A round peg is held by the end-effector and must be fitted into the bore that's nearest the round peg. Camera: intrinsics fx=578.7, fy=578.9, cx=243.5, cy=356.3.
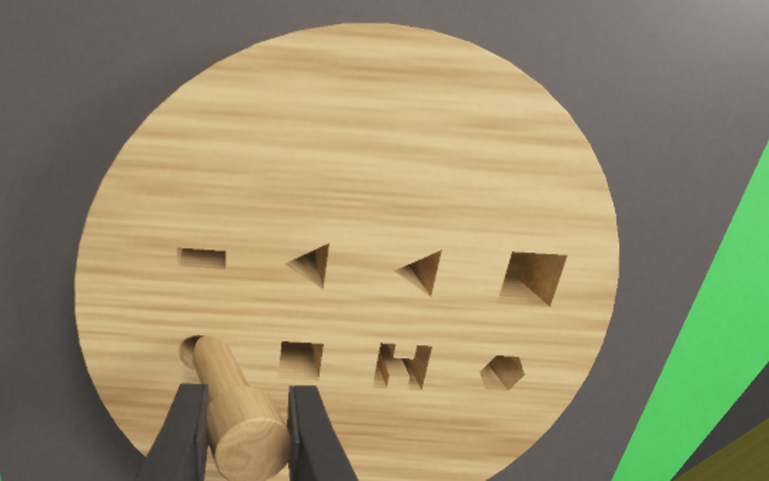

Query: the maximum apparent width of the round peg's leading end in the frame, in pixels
24
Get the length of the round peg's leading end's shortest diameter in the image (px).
21
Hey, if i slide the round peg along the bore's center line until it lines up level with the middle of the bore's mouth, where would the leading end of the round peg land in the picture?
(207, 343)
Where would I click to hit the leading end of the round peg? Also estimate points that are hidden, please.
(207, 346)
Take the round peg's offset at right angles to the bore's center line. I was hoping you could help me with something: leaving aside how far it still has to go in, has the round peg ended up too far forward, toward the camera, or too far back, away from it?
forward
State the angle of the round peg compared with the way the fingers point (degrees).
16
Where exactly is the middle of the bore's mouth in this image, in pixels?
(198, 354)
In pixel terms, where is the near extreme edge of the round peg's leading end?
(208, 335)
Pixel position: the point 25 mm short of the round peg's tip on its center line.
(223, 382)
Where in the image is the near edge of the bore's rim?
(201, 337)
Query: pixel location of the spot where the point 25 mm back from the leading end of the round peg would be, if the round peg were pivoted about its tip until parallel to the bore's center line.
(201, 383)
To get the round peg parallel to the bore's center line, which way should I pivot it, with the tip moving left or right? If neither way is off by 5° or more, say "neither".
Right
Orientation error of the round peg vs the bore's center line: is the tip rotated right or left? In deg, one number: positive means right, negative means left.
-15
